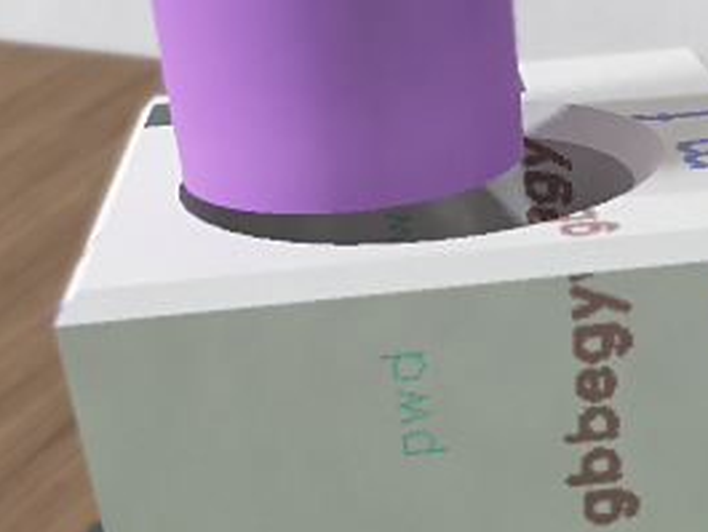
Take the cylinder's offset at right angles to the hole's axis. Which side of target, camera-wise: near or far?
Far.

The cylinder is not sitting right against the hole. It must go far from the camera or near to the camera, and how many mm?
Near to the camera, by 1 mm.

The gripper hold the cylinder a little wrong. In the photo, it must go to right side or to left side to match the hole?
Right side

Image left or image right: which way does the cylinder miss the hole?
Image left

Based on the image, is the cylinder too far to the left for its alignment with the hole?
Yes
